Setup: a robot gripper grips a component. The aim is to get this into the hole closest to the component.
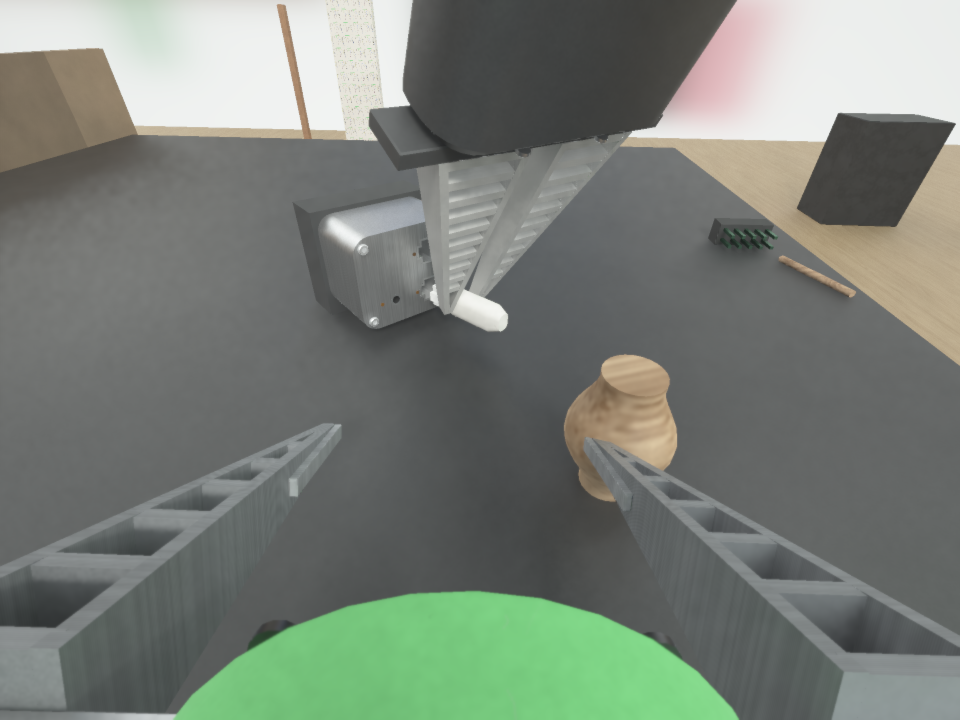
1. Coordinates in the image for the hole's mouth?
x=430, y=287
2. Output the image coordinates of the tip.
x=437, y=292
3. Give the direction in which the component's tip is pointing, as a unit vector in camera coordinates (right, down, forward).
[-0.76, -0.40, 0.51]
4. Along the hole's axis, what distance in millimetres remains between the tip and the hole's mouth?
7.0 mm
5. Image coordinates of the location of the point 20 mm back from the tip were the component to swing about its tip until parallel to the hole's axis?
x=458, y=306
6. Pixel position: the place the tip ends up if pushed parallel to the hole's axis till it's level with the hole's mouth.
x=429, y=287
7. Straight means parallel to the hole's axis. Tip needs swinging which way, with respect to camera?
Away from the camera.
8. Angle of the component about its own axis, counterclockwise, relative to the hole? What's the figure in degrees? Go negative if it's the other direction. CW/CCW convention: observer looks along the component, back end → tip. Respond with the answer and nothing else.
0
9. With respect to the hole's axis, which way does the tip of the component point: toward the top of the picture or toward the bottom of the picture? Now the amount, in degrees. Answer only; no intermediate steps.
7° down
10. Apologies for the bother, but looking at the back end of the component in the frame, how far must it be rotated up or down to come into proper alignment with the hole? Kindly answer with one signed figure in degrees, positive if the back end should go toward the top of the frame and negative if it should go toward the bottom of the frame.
-7°
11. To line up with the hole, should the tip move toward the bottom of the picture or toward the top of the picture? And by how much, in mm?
0.0 mm
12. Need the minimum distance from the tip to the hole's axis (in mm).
0.0
